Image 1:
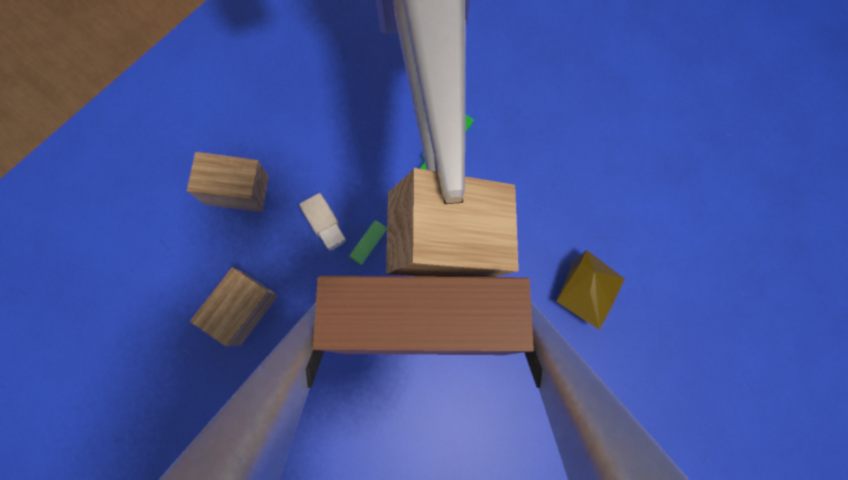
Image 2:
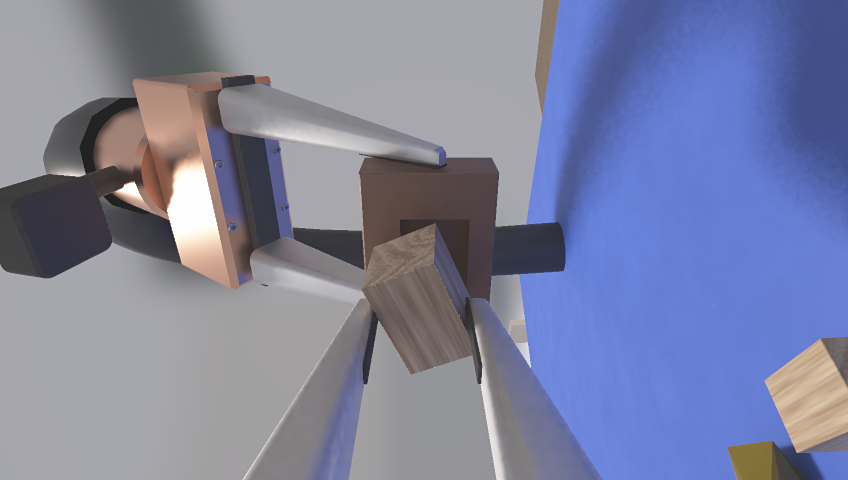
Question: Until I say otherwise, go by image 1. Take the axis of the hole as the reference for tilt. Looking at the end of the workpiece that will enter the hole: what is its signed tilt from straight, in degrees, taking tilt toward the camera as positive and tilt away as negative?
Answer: -2°
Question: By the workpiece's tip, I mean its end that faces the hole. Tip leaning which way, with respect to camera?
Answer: Away from the camera.
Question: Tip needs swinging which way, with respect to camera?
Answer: Toward the camera.
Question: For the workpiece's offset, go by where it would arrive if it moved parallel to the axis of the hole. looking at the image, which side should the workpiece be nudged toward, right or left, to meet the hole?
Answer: left
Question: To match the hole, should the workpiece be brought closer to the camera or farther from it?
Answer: Farther
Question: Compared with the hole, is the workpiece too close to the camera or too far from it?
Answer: Too close
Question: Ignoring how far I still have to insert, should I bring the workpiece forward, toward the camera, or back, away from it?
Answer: I should bring it back.
